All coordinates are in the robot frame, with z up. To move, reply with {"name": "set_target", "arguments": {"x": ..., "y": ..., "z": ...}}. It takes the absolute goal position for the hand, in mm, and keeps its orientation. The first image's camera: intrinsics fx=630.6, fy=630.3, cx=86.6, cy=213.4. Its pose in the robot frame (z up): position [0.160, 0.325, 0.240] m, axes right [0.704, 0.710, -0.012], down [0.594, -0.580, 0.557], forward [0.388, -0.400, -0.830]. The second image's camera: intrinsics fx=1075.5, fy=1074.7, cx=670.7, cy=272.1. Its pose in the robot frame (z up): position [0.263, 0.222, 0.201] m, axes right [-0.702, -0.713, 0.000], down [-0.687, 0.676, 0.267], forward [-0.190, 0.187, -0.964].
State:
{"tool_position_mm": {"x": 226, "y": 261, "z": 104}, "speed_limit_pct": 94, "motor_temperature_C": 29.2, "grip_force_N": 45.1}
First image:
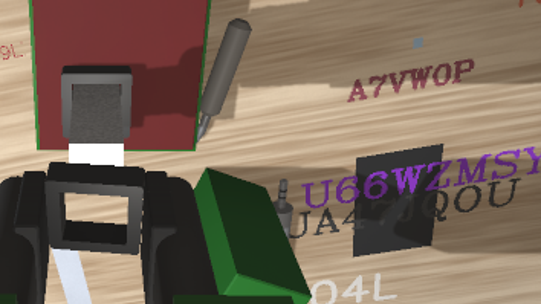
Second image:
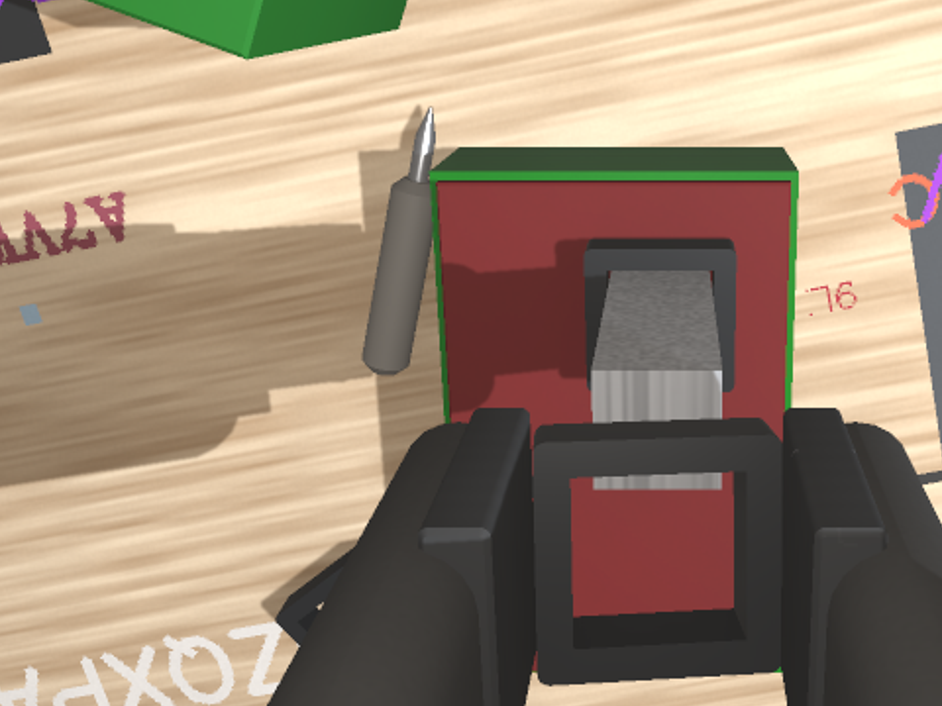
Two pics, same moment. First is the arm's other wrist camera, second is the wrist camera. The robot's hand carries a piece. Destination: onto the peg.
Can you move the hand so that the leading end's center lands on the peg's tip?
{"name": "set_target", "arguments": {"x": 228, "y": 259, "z": 83}}
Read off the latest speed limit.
94%
